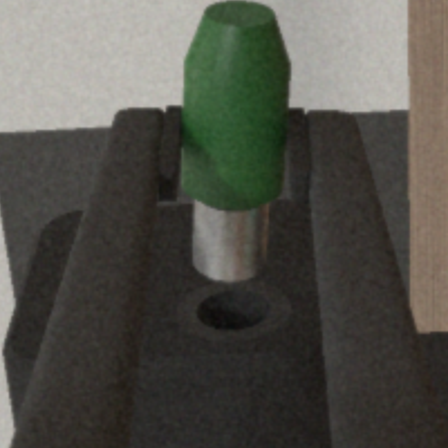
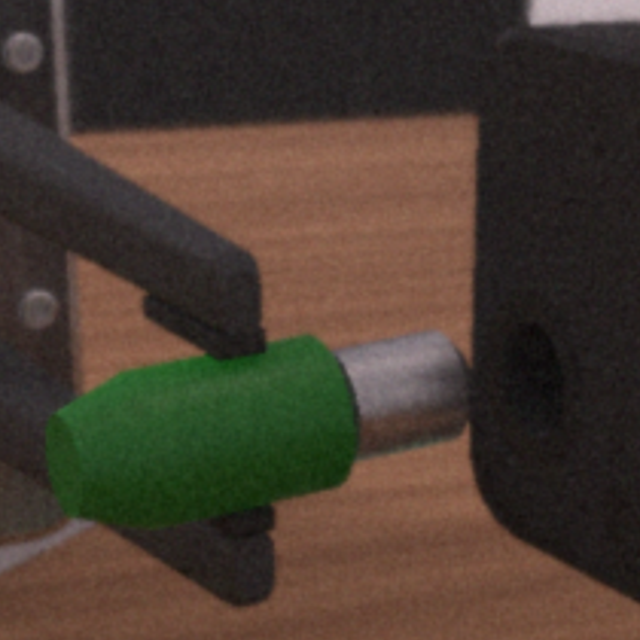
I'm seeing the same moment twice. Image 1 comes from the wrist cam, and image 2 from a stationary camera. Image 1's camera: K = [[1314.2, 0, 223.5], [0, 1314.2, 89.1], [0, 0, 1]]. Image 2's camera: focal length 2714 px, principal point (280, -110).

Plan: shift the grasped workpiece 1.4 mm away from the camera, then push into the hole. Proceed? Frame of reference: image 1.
Not yet. Tilt the grasped workpiece's rear end 6° left and 3° away from the camera, pivoting on its tip. Then make that move, and slide it straight in.
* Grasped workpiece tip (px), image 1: (228, 269)
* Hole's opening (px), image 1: (233, 310)
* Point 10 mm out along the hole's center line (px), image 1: (228, 249)
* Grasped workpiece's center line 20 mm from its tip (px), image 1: (234, 143)
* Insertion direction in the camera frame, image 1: [0.07, 0.92, 0.38]
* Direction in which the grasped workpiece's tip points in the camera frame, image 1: [-0.03, 0.90, 0.42]
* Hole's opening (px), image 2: (532, 379)
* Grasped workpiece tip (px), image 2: (456, 382)
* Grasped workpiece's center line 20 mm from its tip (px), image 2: (260, 423)
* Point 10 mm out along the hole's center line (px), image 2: (440, 389)
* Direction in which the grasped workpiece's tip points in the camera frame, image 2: [0.91, -0.11, 0.41]
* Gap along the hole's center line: 7.5 mm
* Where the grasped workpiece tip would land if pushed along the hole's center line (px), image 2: (524, 374)
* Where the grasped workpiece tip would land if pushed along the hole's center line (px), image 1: (232, 315)
